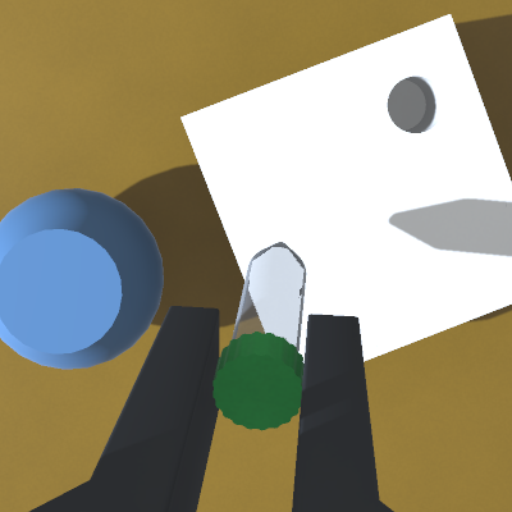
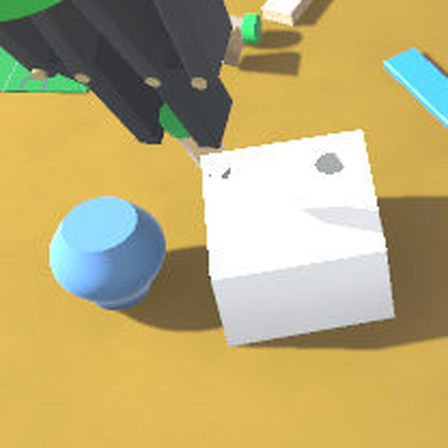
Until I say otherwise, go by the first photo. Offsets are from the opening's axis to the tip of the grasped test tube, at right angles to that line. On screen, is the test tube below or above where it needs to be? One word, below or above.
below
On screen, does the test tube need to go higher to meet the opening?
Yes
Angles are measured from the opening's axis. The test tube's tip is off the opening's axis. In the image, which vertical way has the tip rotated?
Up
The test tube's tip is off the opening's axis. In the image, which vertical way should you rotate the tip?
Down
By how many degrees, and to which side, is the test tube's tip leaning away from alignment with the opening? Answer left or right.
6 degrees, right
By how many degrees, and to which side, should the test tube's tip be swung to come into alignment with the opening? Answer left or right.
6 degrees, left
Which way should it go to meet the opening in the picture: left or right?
Right
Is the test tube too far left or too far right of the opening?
left
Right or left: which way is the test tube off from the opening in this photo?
It's off to the left.
